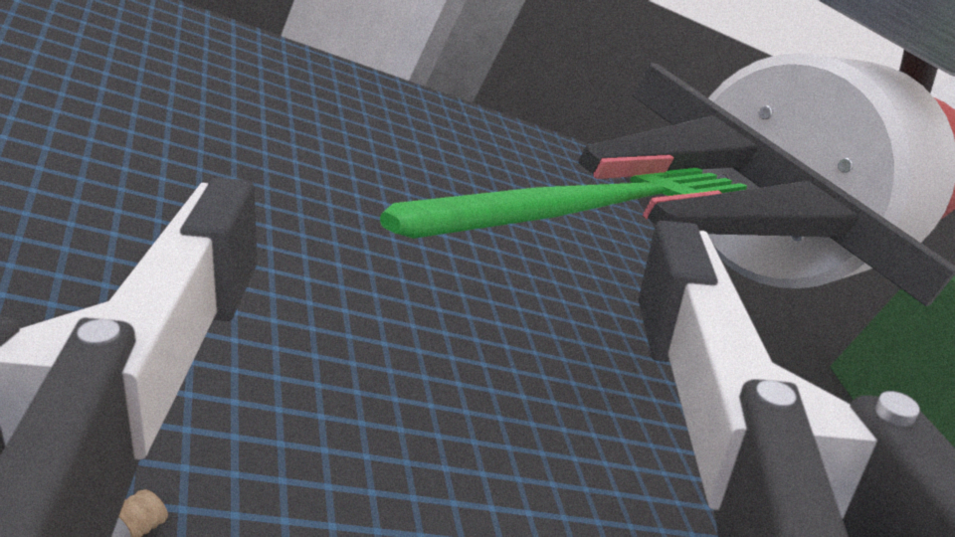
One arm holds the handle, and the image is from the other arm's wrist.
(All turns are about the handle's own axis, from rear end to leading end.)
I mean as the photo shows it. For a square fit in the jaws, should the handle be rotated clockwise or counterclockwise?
Clockwise
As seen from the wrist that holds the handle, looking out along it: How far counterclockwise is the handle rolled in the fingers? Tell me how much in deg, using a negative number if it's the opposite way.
-16
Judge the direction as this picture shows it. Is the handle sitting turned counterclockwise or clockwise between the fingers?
Counterclockwise
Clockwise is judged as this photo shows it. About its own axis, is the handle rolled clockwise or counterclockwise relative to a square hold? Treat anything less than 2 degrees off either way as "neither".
Counterclockwise
